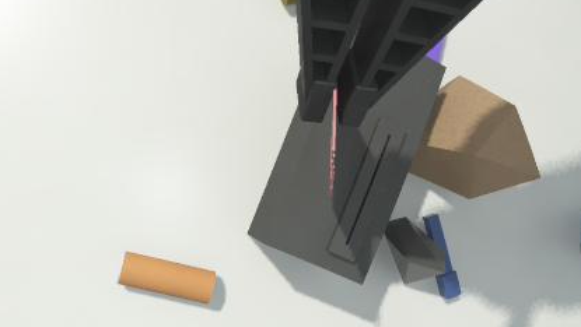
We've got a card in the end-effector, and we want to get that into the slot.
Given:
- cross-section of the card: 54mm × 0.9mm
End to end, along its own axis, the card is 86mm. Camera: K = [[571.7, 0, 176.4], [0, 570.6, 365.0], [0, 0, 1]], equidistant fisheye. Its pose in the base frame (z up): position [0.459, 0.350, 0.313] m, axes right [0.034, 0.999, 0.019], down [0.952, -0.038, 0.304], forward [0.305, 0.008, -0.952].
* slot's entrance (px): (368, 189)
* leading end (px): (332, 137)
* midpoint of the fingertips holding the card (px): (327, 104)
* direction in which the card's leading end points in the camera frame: [0.25, -0.20, 0.95]
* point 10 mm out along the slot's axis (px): (376, 189)
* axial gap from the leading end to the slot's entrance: 2.6 mm
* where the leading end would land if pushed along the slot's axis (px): (330, 138)
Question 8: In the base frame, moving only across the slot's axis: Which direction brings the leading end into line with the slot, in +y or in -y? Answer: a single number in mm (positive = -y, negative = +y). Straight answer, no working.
-17.4
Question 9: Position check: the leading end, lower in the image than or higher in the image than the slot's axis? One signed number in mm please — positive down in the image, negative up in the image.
-24.2
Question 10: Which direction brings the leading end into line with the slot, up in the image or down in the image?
down
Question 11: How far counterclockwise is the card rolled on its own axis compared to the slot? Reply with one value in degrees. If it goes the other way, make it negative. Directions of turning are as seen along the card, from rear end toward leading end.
19
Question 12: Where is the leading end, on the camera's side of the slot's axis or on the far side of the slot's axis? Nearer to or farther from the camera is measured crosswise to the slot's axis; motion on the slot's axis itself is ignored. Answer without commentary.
camera's side
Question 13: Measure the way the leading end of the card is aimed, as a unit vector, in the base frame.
[0.11, 0.27, -0.96]
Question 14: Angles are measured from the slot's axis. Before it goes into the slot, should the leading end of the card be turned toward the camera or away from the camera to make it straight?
toward
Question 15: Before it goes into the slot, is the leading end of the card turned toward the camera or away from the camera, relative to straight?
away
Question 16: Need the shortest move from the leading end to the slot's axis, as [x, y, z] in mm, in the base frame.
[22.1, 17.4, 0.0]
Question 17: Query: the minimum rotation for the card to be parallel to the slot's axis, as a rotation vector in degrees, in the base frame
[-16, 6, 0]
